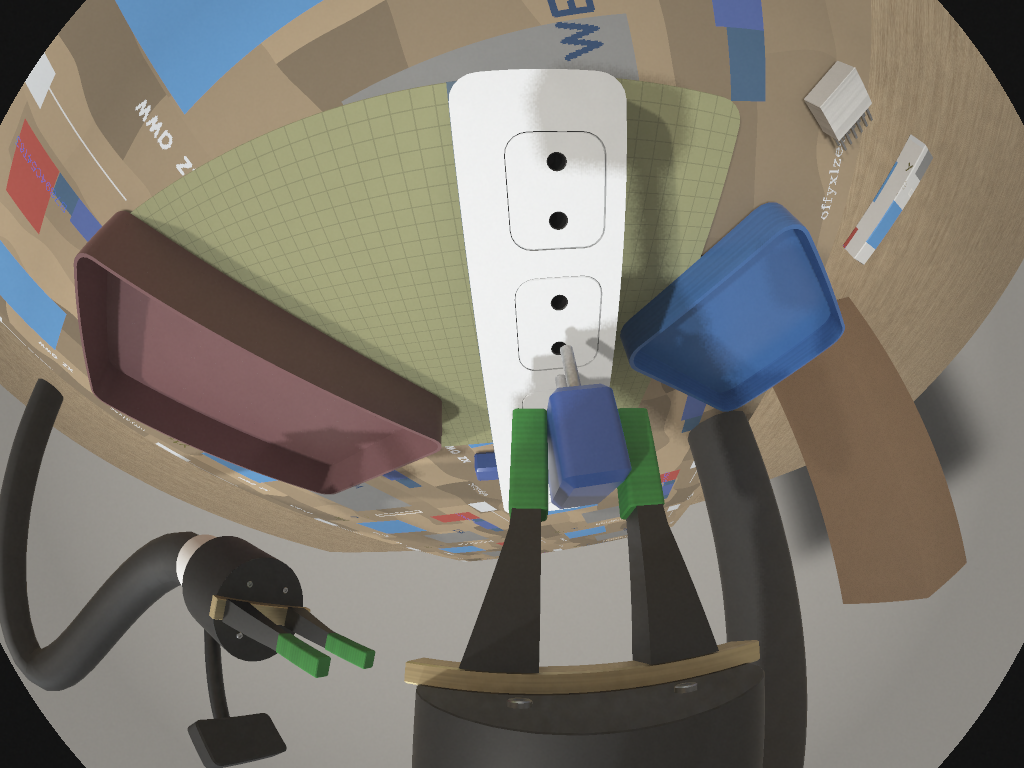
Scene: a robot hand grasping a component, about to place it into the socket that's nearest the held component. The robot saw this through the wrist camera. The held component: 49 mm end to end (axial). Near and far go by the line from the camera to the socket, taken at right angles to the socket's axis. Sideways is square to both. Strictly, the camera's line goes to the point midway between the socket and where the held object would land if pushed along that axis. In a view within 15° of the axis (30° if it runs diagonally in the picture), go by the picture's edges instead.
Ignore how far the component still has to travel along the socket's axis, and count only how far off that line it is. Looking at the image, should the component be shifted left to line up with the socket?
No
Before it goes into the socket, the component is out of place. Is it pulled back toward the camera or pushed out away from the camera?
Pushed out
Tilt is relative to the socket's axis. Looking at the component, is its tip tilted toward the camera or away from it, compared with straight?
toward
